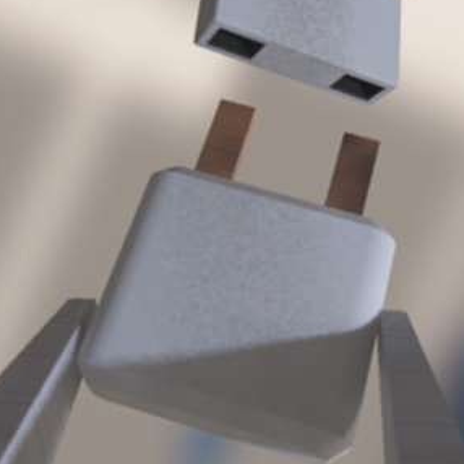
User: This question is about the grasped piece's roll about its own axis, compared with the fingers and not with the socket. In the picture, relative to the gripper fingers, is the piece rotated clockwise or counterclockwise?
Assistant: It's rotated clockwise.
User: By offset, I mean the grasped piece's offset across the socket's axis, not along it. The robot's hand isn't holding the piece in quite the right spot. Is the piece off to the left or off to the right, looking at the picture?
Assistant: It's off to the right.
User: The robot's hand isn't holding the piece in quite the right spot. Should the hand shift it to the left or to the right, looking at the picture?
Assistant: It should shift it to the left.
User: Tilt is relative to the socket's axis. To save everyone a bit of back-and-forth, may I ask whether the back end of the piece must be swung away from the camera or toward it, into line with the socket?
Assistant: Away
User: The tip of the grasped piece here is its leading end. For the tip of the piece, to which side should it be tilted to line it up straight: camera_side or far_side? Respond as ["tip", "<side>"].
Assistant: ["tip", "camera_side"]
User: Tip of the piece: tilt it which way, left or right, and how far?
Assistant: 10° to the left
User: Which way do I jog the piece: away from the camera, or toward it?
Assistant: toward
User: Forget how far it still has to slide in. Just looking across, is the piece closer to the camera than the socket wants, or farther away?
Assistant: farther away
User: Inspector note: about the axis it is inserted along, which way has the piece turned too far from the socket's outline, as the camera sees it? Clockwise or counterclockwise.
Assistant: counterclockwise
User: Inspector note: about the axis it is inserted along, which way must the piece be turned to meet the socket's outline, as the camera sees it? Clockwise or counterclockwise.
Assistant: clockwise
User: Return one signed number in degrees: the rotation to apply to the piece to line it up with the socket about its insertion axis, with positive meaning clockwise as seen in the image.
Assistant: 25
